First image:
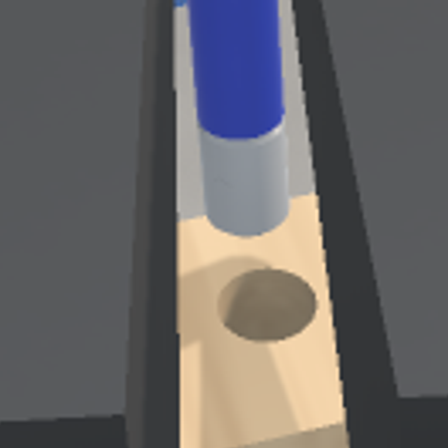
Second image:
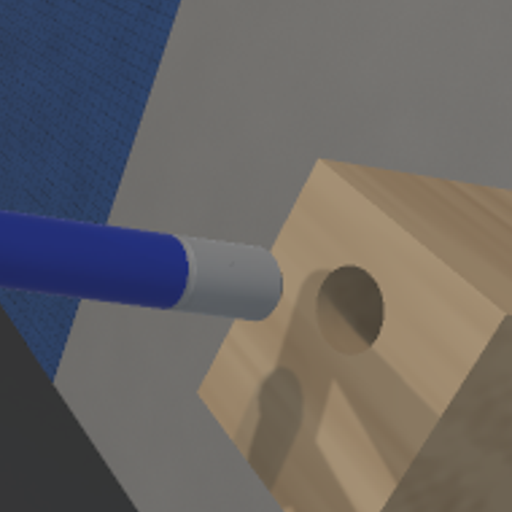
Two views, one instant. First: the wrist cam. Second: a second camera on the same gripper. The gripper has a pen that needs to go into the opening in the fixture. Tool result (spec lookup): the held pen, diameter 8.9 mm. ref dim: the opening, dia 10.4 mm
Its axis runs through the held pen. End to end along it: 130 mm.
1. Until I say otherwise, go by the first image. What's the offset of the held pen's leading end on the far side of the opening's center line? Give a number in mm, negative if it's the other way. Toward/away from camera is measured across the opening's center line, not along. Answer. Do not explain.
4
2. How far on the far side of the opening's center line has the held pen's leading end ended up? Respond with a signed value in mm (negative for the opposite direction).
4
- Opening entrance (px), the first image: (266, 304)
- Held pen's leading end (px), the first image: (247, 214)
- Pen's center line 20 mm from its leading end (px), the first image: (236, 54)
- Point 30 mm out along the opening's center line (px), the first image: (251, 63)
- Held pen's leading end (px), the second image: (262, 284)
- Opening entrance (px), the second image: (348, 309)
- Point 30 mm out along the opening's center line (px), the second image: (117, 277)
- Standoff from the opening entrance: 9 mm
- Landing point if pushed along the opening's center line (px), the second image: (327, 294)
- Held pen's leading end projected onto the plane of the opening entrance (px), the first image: (252, 280)
